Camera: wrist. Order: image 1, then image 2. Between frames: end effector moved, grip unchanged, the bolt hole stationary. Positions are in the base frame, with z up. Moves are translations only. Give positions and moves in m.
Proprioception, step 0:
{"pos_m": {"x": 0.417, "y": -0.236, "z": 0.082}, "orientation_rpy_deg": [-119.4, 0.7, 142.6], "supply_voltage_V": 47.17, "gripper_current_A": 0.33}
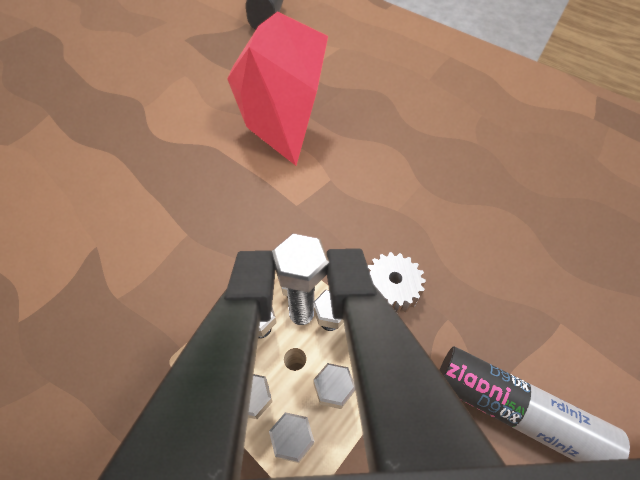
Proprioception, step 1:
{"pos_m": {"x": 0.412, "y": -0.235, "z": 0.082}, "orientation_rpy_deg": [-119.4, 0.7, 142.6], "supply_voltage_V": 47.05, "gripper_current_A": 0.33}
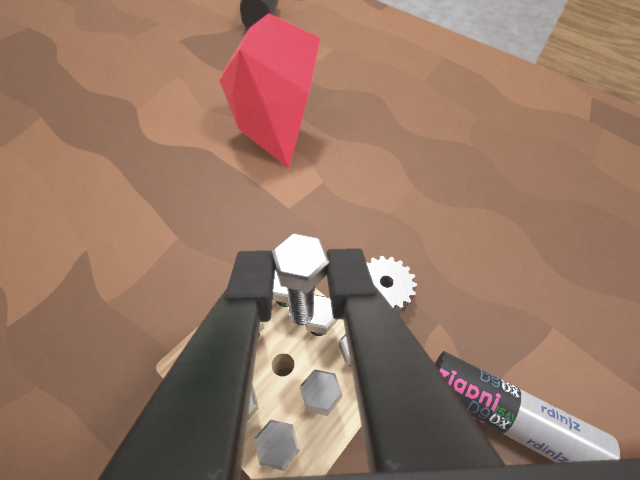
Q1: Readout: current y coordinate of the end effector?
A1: -0.235 m
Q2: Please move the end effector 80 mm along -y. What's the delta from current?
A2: {"x": 0.000, "y": -0.080, "z": 0.000}
